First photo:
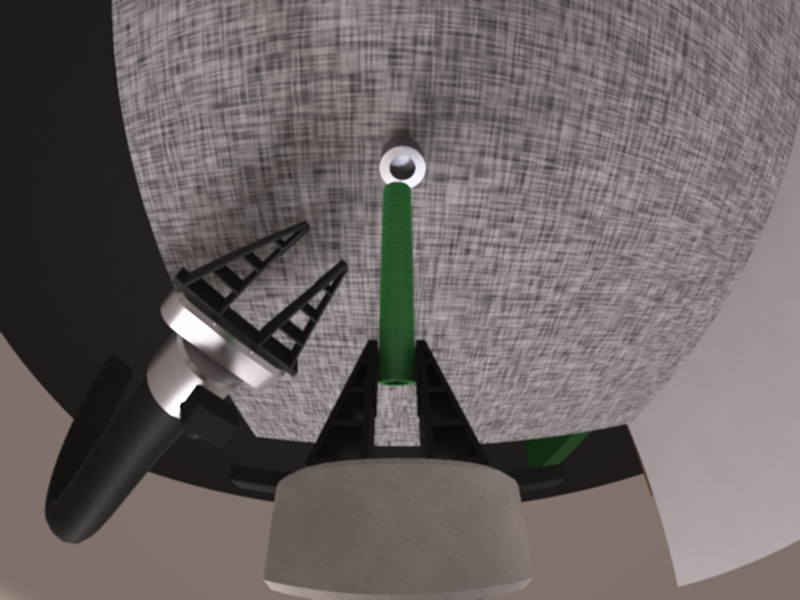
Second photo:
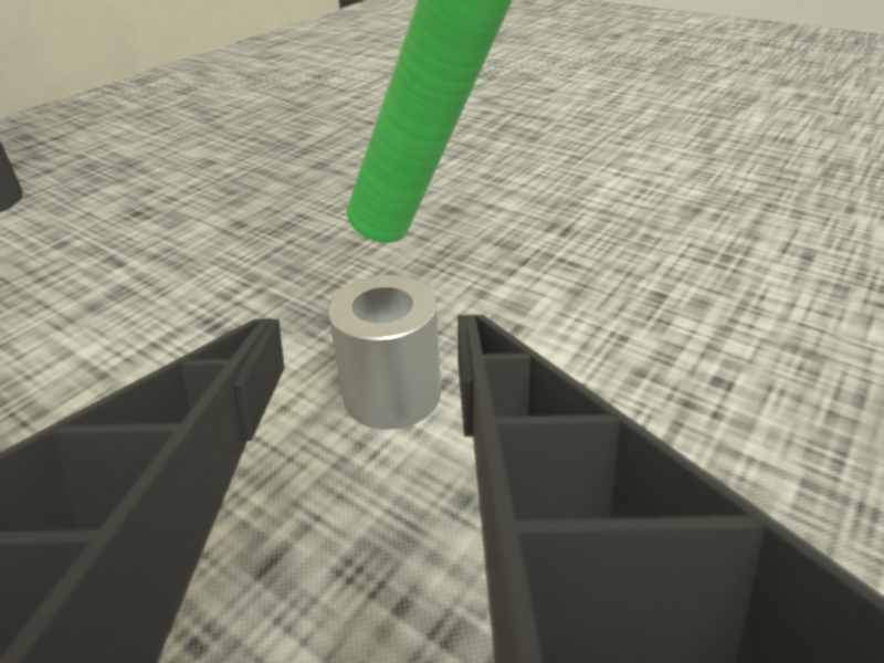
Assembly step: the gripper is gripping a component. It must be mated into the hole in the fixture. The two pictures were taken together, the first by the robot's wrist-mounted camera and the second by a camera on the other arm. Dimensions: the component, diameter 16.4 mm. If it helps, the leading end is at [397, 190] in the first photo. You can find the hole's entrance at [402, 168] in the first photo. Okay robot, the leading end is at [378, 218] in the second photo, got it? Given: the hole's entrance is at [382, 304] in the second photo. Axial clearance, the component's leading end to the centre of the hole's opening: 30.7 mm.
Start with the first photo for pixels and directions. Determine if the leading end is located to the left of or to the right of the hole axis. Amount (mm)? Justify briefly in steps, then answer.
Leading end at [397, 190], hole at [402, 168]
Gap along the axis ≈ 30.7 mm
Pushed straight in, it lands at [397, 175]
Its miss has a component of 5.6 px to the left
Scale that way ≈ 1.51 px/mm
Offset = 5.6 / 1.51 = 3.7 mm
=> 3.7 mm left

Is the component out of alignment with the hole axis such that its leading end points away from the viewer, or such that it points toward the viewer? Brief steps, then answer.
If it were straight, the component would be seen about 21° from end-on
It's seen about 47° from end-on
Its back end leans 47 - 21 = 26° away from the viewer, so its leading end points toward the viewer
=> Toward

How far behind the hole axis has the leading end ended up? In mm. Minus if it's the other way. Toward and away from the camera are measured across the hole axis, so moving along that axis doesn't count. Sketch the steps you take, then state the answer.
The first photo: leading end at [397, 190], hole at [402, 168]
The second photo: leading end at [378, 218], hole at [382, 304]
Let g be the gap along the axis, d the offset away from the first photo's camera, and s the offset to the right in the first photo
s ≈ -3.7 mm
In the first photo it looks 13.2 mm out along the axis: 0.29 g + 0.96 d + 0.03 s = 13.2
In the second photo it looks 21.6 mm out along the axis: 0.81 g - 0.37 d + 0.45 s = 21.6
Solving: g = 30.8 mm, d = 4.6 mm
=> 4.6

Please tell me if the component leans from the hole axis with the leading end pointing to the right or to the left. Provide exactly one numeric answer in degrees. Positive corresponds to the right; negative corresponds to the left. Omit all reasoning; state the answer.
1
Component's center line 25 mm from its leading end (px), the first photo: [397, 224]
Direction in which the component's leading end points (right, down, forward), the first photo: [0.00, -0.92, 0.40]
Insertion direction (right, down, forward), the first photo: [-0.01, -0.64, 0.77]
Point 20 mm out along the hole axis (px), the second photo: [375, 243]
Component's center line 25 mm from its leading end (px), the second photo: [408, 141]
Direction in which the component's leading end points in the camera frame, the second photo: [-0.34, 0.55, 0.76]
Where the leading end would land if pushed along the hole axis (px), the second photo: [388, 316]

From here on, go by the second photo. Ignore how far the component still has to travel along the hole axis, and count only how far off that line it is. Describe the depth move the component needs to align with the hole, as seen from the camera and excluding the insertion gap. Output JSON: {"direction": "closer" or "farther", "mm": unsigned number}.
{"direction": "farther", "mm": 5.8}

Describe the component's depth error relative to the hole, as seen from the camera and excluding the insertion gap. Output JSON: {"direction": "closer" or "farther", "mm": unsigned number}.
{"direction": "closer", "mm": 5.8}
